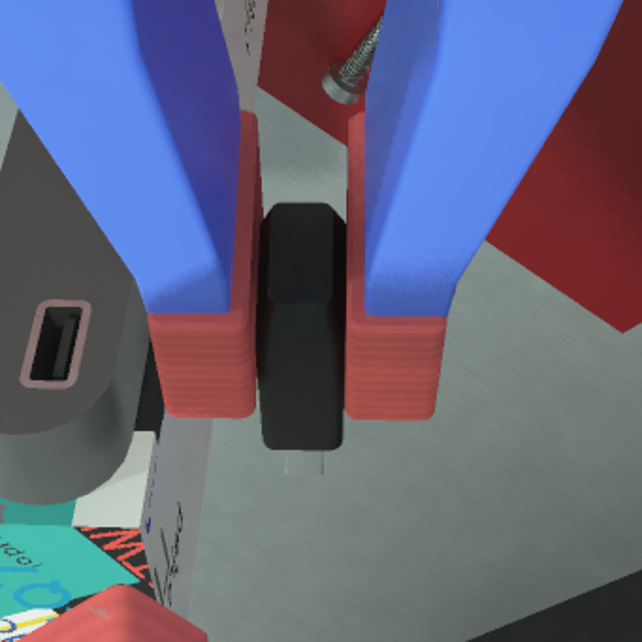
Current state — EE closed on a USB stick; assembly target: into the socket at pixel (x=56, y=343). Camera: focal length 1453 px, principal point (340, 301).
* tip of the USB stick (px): (305, 431)

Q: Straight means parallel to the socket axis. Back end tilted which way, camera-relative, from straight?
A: Toward the camera.

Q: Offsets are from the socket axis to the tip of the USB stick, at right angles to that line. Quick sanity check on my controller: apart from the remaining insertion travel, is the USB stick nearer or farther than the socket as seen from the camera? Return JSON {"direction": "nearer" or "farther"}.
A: {"direction": "nearer"}

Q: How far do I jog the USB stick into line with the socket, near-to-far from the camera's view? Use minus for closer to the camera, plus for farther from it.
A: +23 mm
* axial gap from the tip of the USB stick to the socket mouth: 2 mm
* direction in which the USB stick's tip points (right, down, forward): [-0.01, 0.52, 0.85]
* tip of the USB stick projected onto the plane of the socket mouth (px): (306, 441)
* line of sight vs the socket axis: 41 deg
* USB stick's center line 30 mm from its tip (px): (302, 302)

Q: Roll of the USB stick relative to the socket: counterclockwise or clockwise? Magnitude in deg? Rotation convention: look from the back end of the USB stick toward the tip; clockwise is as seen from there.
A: counterclockwise, 2 deg
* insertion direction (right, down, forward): [0.02, 0.65, 0.76]
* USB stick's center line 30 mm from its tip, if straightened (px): (293, 266)
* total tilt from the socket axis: 9 deg
